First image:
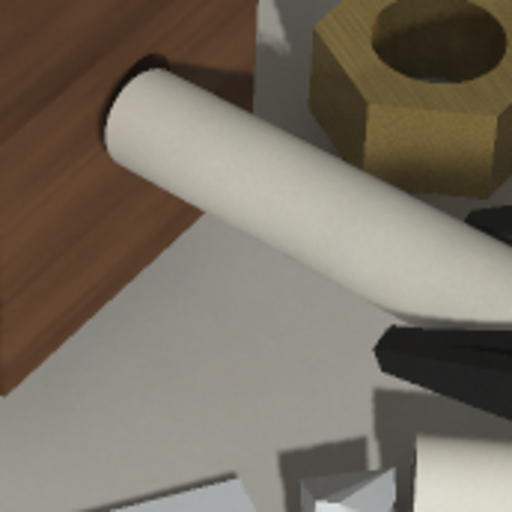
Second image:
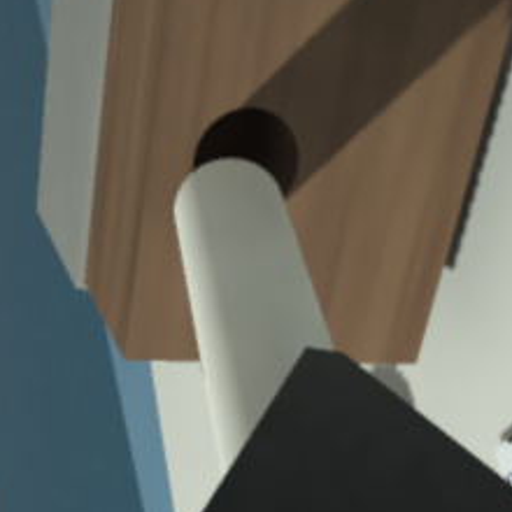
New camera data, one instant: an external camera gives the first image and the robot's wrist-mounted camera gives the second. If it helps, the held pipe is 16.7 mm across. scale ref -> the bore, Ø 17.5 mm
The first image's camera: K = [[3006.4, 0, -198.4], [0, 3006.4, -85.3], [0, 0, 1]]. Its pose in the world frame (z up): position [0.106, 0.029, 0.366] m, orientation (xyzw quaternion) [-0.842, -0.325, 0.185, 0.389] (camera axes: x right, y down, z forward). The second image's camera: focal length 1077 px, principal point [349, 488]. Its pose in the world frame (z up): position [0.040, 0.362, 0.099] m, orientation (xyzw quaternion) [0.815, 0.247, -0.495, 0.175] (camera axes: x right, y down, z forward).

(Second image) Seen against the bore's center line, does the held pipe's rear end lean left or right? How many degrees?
11° left
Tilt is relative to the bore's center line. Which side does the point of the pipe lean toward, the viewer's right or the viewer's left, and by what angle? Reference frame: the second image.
The viewer's right, 11°
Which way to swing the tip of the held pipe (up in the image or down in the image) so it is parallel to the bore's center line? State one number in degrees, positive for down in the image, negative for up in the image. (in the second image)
6
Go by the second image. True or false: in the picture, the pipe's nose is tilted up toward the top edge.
True
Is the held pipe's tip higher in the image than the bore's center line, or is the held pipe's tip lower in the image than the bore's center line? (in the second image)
lower
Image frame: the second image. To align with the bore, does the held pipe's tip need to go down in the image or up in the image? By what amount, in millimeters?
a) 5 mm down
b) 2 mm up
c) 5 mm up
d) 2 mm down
c
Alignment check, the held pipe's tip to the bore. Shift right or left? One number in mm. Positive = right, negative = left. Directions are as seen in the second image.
5
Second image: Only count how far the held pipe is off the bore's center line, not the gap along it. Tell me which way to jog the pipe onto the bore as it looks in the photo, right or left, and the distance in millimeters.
Right, 5 millimeters
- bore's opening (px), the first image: [136, 101]
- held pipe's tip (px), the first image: [144, 118]
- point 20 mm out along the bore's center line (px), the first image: [238, 155]
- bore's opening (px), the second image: [246, 164]
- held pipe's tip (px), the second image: [229, 210]
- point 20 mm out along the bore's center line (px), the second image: [292, 210]
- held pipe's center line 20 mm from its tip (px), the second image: [247, 278]
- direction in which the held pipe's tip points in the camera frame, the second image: [-0.20, -0.67, 0.72]
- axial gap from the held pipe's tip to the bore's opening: 6 mm
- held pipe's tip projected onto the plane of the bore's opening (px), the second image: [218, 197]
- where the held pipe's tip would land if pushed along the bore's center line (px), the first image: [115, 102]
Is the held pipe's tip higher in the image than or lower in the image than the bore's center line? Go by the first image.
lower
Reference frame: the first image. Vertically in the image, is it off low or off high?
Low
